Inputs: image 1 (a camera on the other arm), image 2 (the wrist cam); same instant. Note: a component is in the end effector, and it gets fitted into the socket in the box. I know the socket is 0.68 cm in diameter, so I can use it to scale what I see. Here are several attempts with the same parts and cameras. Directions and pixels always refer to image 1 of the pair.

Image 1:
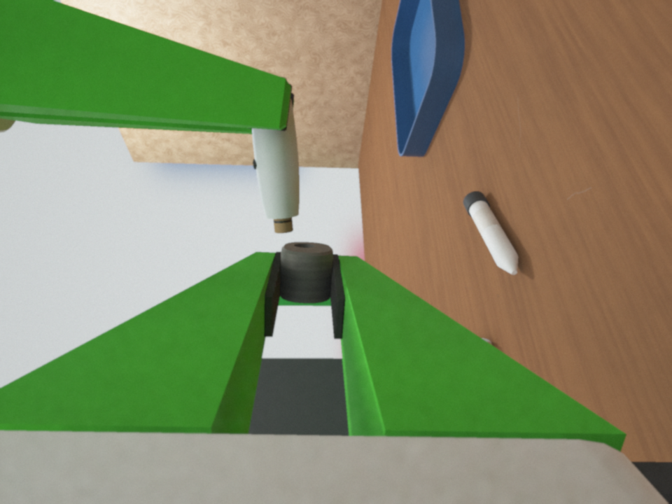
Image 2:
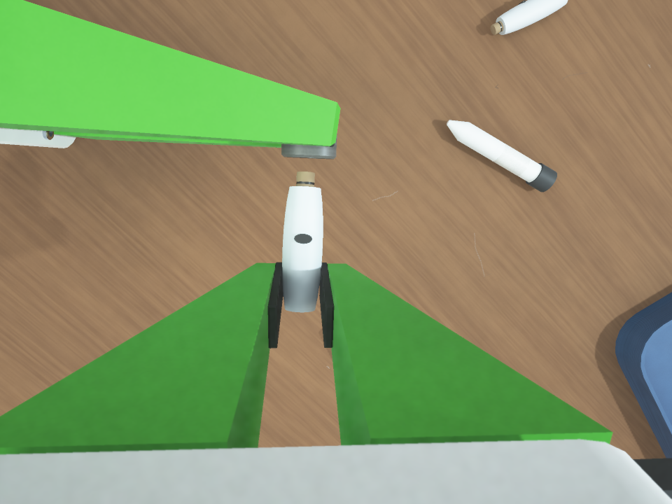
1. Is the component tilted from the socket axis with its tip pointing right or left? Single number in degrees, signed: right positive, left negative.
+7
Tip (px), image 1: (283, 231)
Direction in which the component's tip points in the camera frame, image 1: [0.07, 0.97, 0.23]

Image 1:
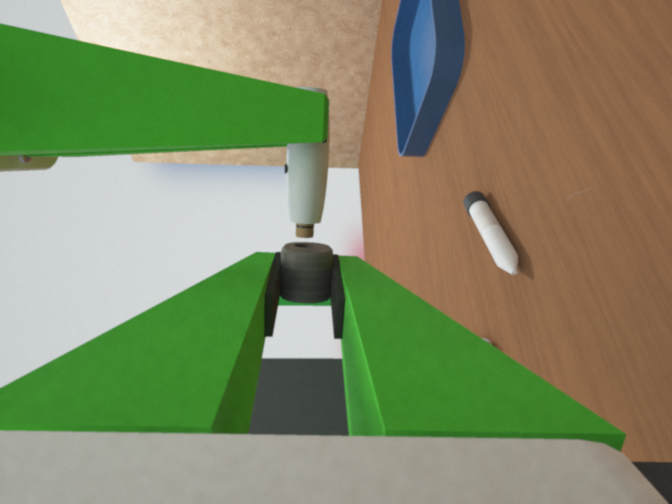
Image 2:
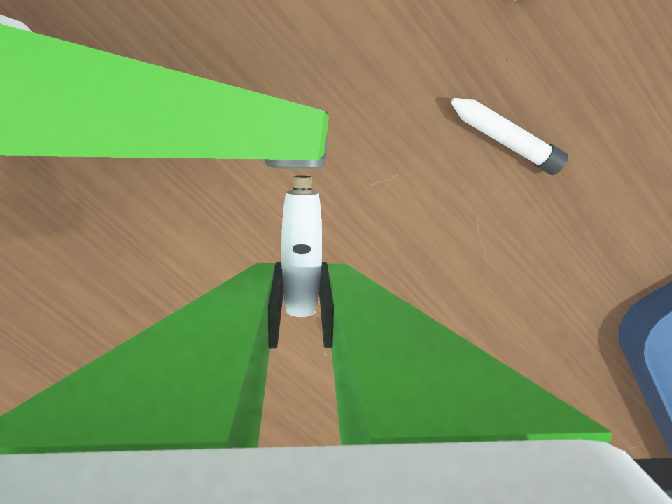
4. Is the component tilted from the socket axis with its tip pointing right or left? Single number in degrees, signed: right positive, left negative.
0
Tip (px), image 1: (304, 236)
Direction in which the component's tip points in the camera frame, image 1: [-0.06, 0.98, 0.21]

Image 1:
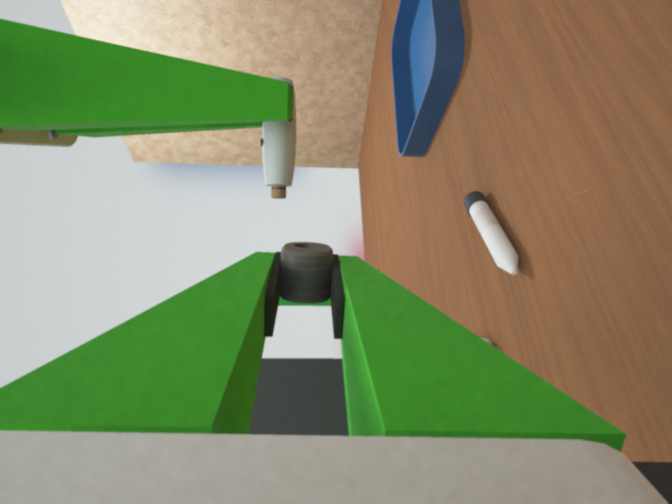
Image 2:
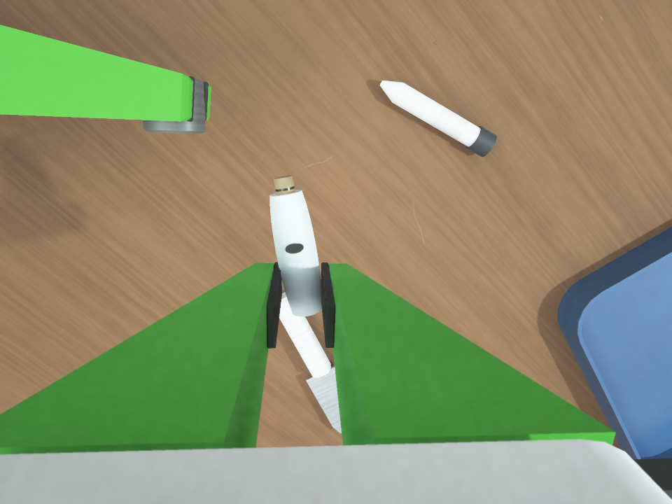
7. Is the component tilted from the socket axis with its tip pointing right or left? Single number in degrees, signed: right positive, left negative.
+1
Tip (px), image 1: (278, 198)
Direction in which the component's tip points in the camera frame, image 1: [-0.02, 1.00, 0.03]

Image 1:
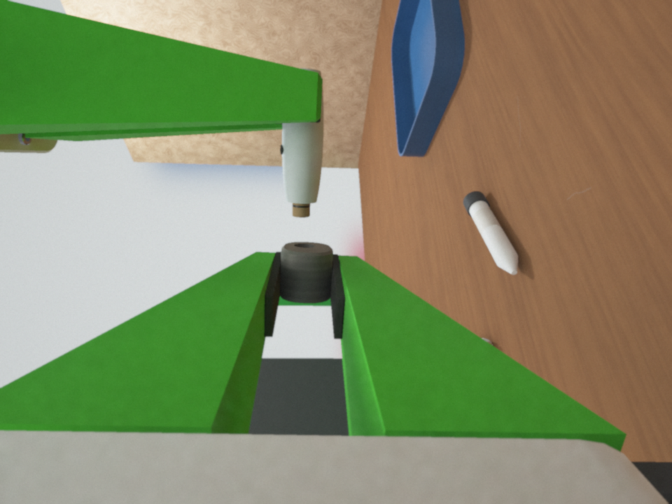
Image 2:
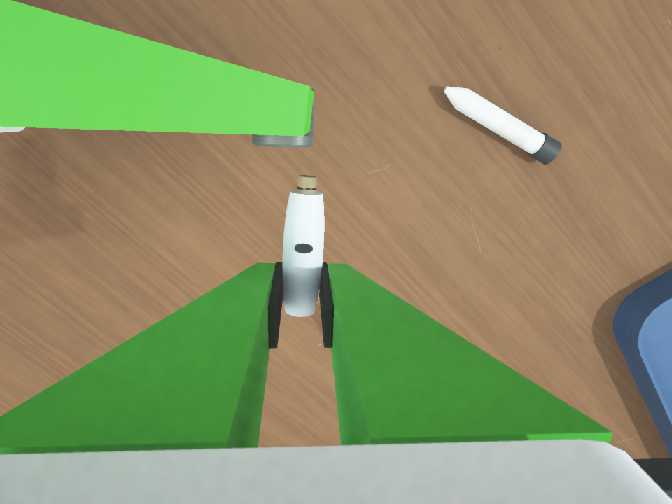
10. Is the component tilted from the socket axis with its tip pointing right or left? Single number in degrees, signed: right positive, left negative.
+1
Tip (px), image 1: (301, 216)
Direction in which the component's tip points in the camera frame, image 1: [-0.04, 0.97, 0.25]
